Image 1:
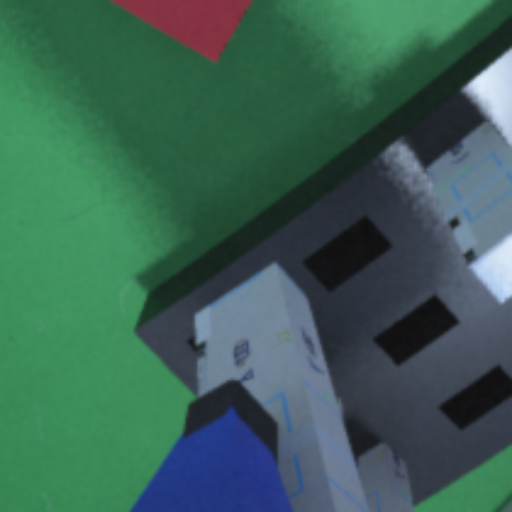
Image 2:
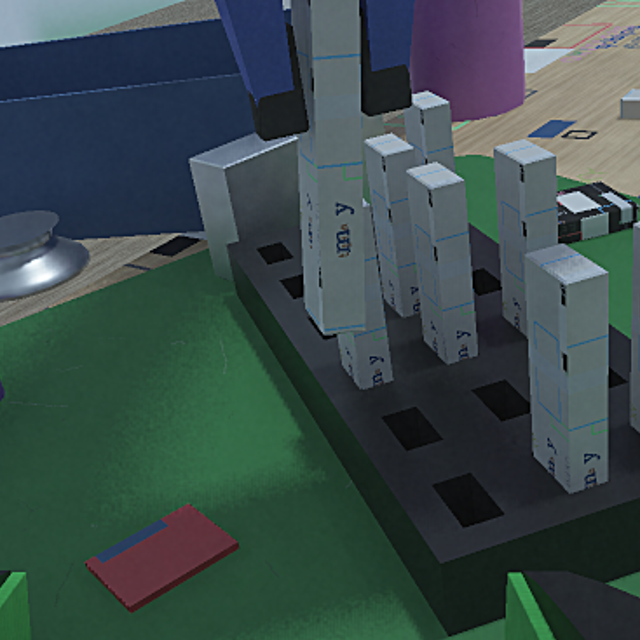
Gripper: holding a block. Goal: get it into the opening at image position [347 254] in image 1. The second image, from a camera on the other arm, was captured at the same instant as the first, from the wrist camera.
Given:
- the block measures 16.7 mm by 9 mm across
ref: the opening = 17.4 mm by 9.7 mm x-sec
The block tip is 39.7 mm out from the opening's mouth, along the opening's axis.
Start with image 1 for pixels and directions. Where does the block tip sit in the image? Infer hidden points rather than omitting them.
(250, 305)
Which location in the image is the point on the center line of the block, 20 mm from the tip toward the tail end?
(261, 370)
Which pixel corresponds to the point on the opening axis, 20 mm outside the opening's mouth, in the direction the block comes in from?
(352, 294)
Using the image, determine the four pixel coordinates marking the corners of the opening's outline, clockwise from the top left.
(301, 261), (365, 214), (393, 246), (329, 292)
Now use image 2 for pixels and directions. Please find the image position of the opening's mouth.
(411, 428)
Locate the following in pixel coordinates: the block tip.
(334, 319)
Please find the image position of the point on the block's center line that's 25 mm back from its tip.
(330, 205)
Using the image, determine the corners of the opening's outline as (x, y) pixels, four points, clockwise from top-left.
(380, 417), (416, 406), (443, 439), (406, 451)
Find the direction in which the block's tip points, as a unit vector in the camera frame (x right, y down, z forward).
[0.05, 0.89, 0.45]
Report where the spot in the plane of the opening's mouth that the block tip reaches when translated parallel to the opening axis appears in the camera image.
(358, 468)
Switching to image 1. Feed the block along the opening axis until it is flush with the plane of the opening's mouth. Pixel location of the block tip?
(260, 222)
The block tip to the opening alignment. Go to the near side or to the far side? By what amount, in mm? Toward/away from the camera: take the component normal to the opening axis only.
7.8 mm to the far side
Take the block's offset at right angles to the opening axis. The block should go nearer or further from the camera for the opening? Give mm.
Further, 7.8 mm.
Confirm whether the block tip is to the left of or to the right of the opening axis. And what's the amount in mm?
18.2 mm left
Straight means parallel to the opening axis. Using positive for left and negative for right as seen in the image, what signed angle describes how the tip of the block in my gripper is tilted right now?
7.5°
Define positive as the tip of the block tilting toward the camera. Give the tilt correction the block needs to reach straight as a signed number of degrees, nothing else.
-4.2
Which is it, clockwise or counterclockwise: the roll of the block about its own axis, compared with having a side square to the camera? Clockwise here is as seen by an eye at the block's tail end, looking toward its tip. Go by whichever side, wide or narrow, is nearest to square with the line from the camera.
counterclockwise
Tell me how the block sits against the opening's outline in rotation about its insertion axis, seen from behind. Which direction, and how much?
Clockwise, 3.0 degrees
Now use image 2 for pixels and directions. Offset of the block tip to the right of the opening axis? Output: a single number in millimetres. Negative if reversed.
-14.0
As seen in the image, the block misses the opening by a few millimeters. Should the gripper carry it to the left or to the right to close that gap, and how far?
To the right, 14.0 mm
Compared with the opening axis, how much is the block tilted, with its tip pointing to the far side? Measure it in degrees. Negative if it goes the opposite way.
-5.4
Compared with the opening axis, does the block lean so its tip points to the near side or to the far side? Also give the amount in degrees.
5.4° to the near side
